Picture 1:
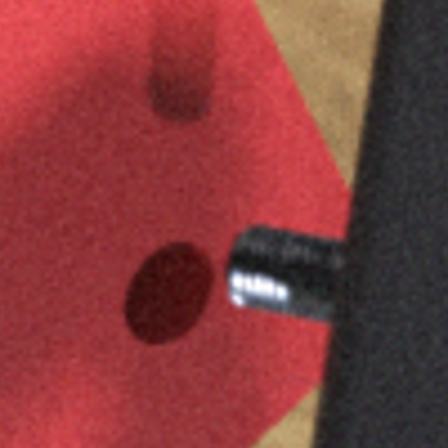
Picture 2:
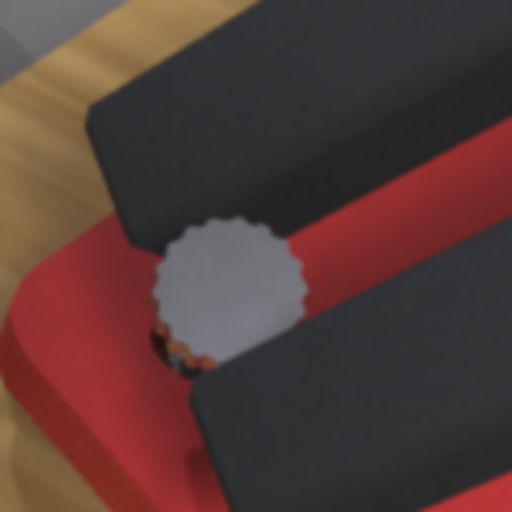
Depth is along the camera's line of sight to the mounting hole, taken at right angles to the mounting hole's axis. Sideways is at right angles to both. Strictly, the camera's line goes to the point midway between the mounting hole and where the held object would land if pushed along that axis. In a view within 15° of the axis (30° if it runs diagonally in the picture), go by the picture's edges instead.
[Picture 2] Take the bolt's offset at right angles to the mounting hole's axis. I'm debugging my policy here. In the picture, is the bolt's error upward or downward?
Downward
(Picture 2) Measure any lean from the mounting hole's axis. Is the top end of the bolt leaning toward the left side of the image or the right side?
Left side
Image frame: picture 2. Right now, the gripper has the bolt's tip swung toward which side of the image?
Right
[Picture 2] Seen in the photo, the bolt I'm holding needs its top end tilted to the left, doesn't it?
No
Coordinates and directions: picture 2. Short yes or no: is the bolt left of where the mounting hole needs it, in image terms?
Yes
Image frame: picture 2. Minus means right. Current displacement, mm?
0.7 mm
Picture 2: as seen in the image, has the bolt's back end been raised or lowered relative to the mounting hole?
it's been lowered.
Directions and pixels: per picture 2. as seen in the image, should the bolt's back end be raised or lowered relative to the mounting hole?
it should be raised.
